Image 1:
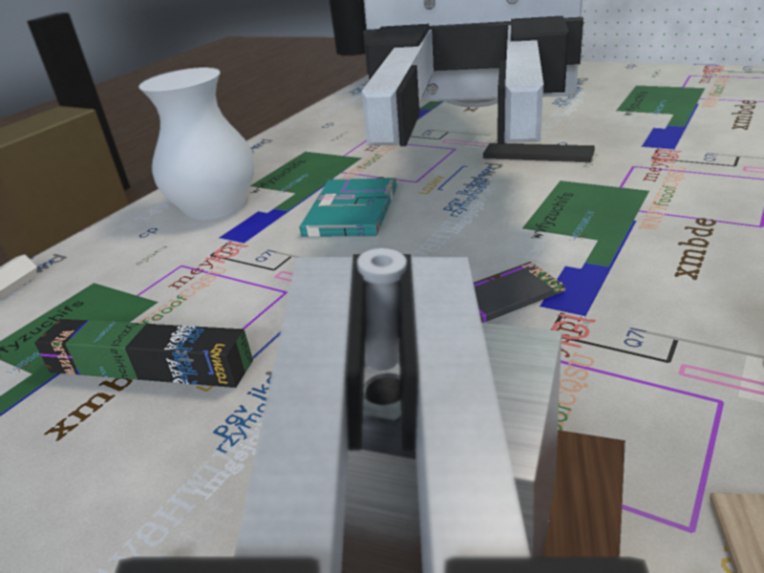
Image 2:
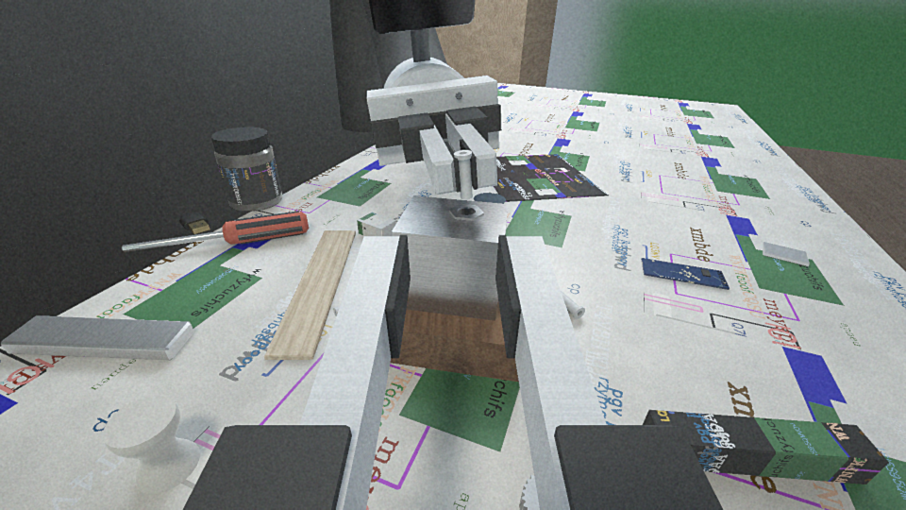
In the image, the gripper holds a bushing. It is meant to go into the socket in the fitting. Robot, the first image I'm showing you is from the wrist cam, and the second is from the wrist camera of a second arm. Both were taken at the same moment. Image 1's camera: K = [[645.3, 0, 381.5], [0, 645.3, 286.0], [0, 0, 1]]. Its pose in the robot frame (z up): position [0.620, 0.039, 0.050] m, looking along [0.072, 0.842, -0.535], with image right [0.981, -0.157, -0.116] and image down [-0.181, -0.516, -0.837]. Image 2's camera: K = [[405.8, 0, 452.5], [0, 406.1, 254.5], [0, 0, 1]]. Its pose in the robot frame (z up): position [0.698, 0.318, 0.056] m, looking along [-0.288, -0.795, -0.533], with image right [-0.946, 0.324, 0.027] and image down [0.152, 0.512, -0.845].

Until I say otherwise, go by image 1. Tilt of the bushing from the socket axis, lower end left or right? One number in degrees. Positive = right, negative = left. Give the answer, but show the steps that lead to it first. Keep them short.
Lower end at (381,359)
20 mm back along its center line: (381,275)
If it were straight, that would be at (369,274)
The difference has a component of 12.4 px right
At about 5.51 px/mm, that's 12.4 / 5.51 = 2.3 mm
Its top leans asin(2.3 / 20) = 7° that way, so its lower end points left
Answer: -7

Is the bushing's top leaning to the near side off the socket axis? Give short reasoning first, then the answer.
Lower end at (381,359)
20 mm back along its center line: (381,275)
If it were straight, that would be at (369,274)
The difference has a component of 2.4 px to the near side
At about 2.86 px/mm, that's 2.4 / 2.86 = 0.8 mm
Its top leans asin(0.8 / 20) = 2° that way, so its lower end points to the far side
Answer: Yes

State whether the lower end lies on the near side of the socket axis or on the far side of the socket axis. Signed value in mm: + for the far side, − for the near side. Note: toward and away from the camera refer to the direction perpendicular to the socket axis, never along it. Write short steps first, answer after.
Image 1: lower end at (381,359), socket at (385,388)
Image 2: lower end at (466,197), socket at (466,210)
Let g be the gap along the axis, d the offset away from image 1's camera, and s the offset to the right in image 1
s ≈ 0.2 mm
In image 1 it looks 5.7 mm out along the axis: 0.75 g + 0.66 d = 5.7
In image 2 it looks 7.0 mm out along the axis: 0.9 g - 0.42 d - 0.14 s = 7.0
Solving: g = 7.7 mm, d = -0.2 mm
Answer: -0.2
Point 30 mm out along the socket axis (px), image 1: (366,263)
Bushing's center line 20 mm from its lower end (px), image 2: (463,159)
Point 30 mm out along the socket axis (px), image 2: (469,154)
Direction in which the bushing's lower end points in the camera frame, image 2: [0.09, 0.85, 0.52]
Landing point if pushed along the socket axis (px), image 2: (465,210)
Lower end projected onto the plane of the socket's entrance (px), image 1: (386,389)
